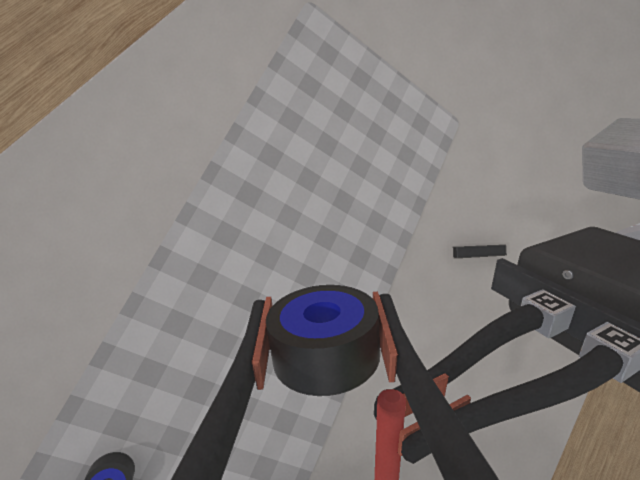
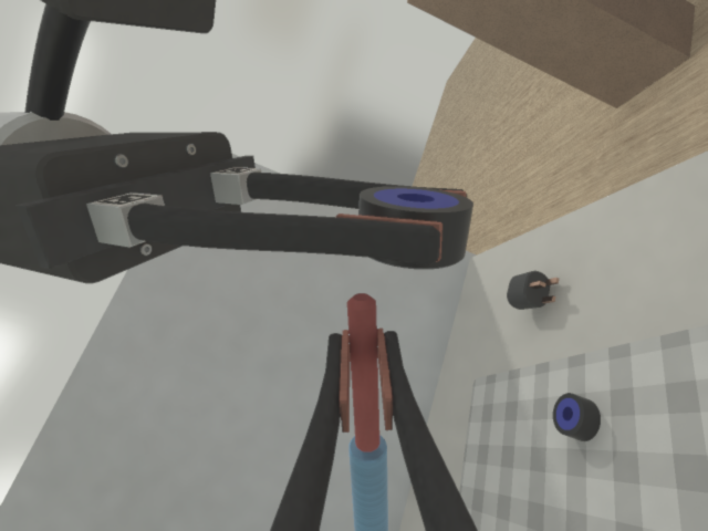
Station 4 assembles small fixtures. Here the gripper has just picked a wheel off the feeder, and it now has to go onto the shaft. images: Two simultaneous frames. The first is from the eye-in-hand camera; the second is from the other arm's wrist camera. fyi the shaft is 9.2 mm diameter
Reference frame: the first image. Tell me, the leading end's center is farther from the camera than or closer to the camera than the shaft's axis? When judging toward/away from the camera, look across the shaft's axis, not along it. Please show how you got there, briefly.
The first image: leading end at (326, 356), shaft at (391, 395)
The second image: leading end at (410, 248), shaft at (361, 296)
Let g be the gap along the axis, d the offset away from the first image's camera, and s the offset to the right in the first image
s ≈ -21.6 mm
In the first image it looks 8.9 mm out along the axis: 0.65 g + 0.75 d + 0.1 s = 8.9
In the second image it looks 15.3 mm out along the axis: 0.88 g - 0.25 d - 0.4 s = 15.3
Solving: g = 9.4 mm, d = 6.6 mm
Final answer: Farther

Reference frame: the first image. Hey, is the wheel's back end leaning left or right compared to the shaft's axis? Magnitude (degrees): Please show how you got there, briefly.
Leading end at (326, 356)
10 mm back along its center line: (324, 331)
If it were straight, that would be at (325, 332)
The difference has a component of 1.9 px left
At about 3.05 px/mm, that's 1.9 / 3.05 = 0.6 mm
Its back end leans asin(0.6 / 10) = 3° that way, so its leading end points right
Final answer: Left, 3°

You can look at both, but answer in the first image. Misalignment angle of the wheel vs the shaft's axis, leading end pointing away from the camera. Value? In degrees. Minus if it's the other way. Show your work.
Leading end at (326, 356)
10 mm back along its center line: (324, 331)
If it were straight, that would be at (325, 332)
The difference has a component of 1.5 px farther from the camera
At about 2.08 px/mm, that's 1.5 / 2.08 = 0.7 mm
Its back end leans asin(0.7 / 10) = 4° that way, so its leading end points closer to the camera
Final answer: -4
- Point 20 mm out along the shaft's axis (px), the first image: (394, 348)
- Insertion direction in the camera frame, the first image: [0.03, 0.91, 0.42]
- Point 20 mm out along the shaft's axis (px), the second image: (358, 235)
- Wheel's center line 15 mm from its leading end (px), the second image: (415, 205)
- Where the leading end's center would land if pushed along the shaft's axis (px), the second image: (409, 274)
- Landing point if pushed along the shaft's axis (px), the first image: (327, 376)

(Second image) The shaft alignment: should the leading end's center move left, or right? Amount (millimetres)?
Left, 15.9 mm

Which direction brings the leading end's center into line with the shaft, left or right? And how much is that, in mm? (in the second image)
Left, 15.9 mm

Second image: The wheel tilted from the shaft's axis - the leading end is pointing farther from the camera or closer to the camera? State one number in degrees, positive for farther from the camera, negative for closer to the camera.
-1

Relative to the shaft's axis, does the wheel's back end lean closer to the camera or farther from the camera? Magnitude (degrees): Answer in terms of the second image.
Farther, 1°
